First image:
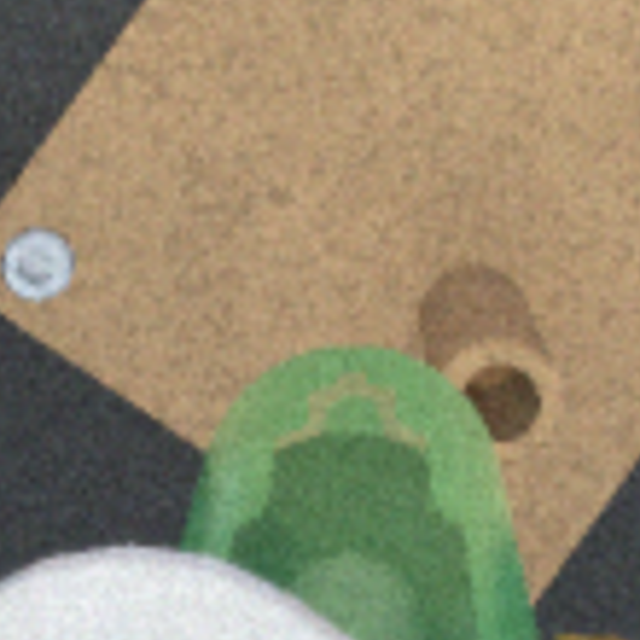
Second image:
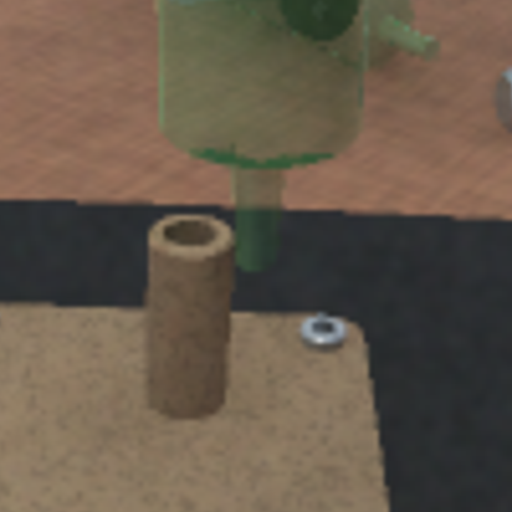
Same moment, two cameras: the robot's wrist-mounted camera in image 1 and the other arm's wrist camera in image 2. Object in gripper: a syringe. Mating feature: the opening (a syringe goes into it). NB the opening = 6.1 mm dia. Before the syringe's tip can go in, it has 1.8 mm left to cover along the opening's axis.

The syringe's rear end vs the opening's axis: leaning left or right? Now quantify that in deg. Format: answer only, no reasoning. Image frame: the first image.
left, 1 degree
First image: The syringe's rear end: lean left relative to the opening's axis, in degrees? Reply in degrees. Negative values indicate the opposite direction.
1
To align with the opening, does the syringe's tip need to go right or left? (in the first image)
right
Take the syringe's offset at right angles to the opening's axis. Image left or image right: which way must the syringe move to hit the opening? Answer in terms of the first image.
Image right
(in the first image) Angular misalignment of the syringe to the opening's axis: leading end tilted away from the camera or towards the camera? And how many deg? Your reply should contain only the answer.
away, 3 degrees
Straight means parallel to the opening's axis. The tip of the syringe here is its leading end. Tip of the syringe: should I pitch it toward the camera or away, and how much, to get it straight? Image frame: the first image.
Toward, 3°
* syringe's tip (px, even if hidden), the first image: (353,423)
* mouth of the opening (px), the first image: (500,403)
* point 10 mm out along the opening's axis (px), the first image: (514,451)
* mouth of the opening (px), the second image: (191,233)
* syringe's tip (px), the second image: (256,260)
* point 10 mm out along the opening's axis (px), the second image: (193,151)
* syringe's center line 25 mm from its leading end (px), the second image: (262,38)
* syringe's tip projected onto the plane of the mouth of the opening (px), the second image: (255,275)
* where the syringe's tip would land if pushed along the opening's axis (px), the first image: (352,415)
